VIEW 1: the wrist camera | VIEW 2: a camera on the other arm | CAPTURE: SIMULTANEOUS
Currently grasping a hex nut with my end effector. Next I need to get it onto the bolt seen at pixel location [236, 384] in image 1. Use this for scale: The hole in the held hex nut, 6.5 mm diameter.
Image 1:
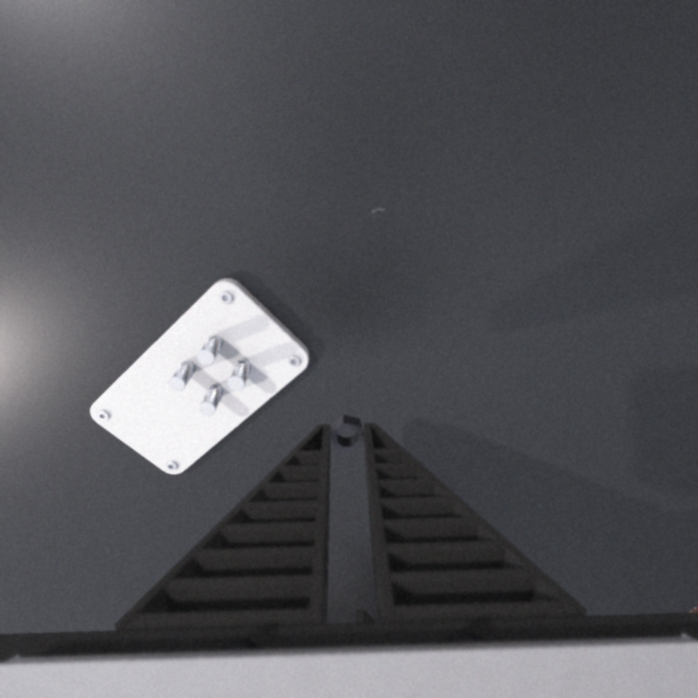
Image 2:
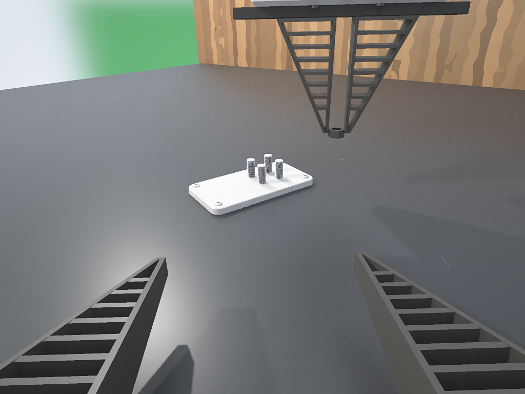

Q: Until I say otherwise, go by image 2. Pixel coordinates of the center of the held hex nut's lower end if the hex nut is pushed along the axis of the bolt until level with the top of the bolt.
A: (333, 164)

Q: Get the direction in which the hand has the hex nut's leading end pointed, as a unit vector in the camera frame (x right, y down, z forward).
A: [-0.01, 0.90, 0.43]

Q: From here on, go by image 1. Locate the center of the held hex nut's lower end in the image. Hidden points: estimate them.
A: (346, 428)

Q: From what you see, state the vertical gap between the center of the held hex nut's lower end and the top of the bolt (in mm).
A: 19.8

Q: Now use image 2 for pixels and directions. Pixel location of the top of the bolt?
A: (279, 160)

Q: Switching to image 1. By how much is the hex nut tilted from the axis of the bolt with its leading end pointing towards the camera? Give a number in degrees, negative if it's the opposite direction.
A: -2

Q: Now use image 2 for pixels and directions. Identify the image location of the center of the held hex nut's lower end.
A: (335, 136)

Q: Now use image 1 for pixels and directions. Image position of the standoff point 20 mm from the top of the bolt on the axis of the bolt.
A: (222, 416)

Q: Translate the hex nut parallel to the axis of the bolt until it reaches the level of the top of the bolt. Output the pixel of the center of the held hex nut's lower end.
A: (345, 395)

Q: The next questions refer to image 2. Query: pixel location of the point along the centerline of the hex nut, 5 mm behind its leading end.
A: (336, 129)

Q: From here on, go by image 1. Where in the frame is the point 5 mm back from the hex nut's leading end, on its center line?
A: (347, 437)
